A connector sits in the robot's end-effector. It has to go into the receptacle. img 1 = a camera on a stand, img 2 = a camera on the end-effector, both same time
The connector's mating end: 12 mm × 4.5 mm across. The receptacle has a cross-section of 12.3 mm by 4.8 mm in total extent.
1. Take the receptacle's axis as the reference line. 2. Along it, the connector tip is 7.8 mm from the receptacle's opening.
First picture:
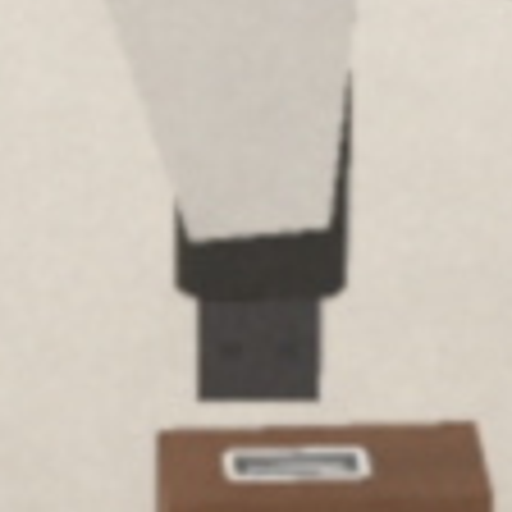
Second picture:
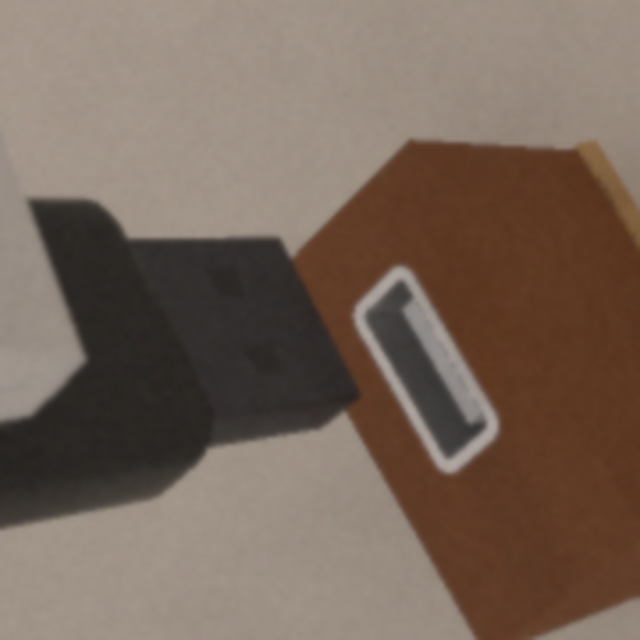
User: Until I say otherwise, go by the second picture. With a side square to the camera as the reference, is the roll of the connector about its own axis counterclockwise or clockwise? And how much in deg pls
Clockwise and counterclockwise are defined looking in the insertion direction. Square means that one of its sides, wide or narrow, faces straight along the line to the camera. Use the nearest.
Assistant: counterclockwise, 27.2°
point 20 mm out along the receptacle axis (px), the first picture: (300, 279)
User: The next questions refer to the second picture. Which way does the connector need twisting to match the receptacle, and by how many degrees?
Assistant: Counterclockwise, 3.0°
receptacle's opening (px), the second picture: (425, 369)
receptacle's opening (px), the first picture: (296, 464)
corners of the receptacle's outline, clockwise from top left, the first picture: (231, 455), (356, 452), (361, 473), (235, 477)
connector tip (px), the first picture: (258, 394)
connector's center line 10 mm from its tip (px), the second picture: (157, 345)
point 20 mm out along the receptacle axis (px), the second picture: (154, 405)
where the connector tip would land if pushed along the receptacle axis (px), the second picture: (396, 324)
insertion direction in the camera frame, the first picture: [-0.05, 0.92, 0.38]
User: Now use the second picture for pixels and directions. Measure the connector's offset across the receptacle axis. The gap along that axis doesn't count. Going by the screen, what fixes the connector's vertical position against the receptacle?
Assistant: Bring it lower
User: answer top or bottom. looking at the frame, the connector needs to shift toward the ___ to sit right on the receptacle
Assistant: bottom
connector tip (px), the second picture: (302, 332)
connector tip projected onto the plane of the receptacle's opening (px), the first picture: (256, 466)
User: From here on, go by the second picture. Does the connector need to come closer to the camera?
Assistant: Yes.
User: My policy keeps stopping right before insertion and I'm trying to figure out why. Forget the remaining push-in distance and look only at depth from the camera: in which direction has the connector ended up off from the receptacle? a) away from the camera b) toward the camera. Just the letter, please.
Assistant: a
